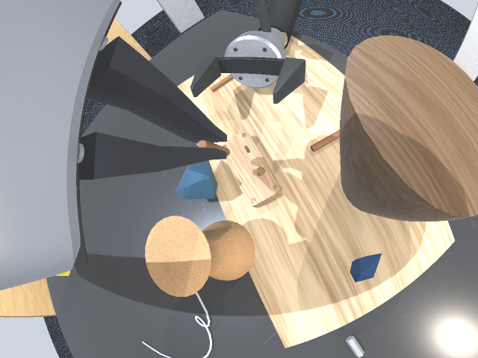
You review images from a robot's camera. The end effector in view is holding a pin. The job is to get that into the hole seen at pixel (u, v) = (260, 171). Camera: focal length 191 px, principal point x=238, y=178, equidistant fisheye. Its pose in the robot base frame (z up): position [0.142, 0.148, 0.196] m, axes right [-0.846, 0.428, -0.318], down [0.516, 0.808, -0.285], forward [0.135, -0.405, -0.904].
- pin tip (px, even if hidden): x=226, y=152
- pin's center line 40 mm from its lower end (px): x=204, y=145
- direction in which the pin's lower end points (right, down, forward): [0.33, 0.00, 0.94]
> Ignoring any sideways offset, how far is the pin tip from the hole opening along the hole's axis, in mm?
Hard to tell at this size: roughly 30 to 50 mm. A closer look would help.
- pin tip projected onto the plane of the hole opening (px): x=239, y=166
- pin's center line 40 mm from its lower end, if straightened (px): x=205, y=130
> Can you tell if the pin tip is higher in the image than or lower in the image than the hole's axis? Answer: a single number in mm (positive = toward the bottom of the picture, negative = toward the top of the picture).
-8
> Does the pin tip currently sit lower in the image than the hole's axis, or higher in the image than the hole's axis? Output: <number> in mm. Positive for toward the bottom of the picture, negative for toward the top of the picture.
-8
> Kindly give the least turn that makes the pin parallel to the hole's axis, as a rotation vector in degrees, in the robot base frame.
[14, -9, 0]
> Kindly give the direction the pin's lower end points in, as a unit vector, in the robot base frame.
[-0.15, -0.24, -0.96]
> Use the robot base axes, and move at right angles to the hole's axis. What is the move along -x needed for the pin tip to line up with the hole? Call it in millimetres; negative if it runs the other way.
16
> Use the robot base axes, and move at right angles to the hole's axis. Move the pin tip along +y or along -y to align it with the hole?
+y
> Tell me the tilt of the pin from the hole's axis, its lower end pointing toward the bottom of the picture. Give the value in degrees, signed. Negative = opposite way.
-16
